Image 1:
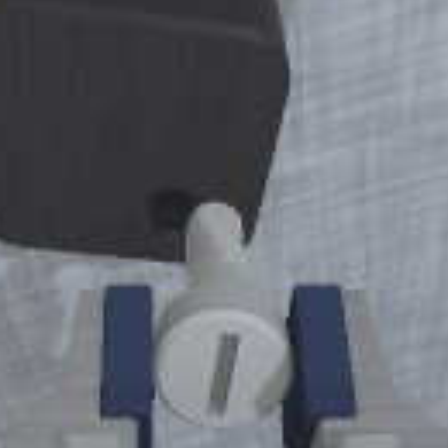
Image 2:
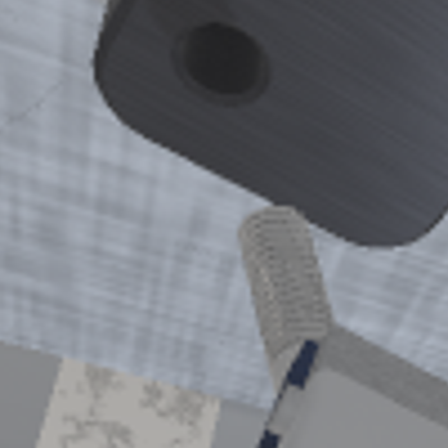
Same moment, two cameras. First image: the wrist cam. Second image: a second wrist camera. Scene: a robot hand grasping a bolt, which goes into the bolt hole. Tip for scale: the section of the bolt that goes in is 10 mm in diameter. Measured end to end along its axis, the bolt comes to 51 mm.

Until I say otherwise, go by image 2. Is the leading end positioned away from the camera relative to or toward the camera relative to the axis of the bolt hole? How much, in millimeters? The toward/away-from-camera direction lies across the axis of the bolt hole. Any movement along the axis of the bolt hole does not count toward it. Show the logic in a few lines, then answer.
Image 2: leading end at x=273, y=230, bolt hole at x=221, y=64
Image 1: leading end at x=214, y=226, bolt hole at x=171, y=213
Let g be the gap along the axis, d the offset away from image 2's camera, and s the offset to the right in image 2
s ≈ 9.1 mm
In image 2 it looks 19.4 mm out along the axis: 0.55 g + 0.83 d - 0.04 s = 19.4
In image 1 it looks 2.3 mm out along the axis: 0.58 g - 0.2 d - 0.79 s = 2.3
Solving: g = 20.0 mm, d = 10.6 mm
Answer: Away, 10.6 mm
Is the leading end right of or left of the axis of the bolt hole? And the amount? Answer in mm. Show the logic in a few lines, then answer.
Leading end at x=273, y=230, bolt hole at x=221, y=64
Gap along the axis ≈ 20.0 mm
Pushed straight in, it lands at x=281, y=141
Its miss has a component of 67.6 px right
Scale that way ≈ 7.42 px/mm
Offset = 67.6 / 7.42 = 9.1 mm
Answer: Right, 9.1 mm
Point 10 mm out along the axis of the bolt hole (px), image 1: x=171, y=242
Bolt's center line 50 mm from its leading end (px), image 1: x=222, y=372
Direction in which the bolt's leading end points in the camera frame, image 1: [0.03, -0.54, 0.84]
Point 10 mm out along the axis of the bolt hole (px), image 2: x=215, y=107
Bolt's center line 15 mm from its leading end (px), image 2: x=294, y=311
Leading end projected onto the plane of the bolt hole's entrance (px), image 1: x=211, y=165
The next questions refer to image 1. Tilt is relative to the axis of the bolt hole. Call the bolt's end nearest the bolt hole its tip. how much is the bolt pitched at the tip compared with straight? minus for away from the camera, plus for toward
-14°
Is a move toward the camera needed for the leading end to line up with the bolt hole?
No
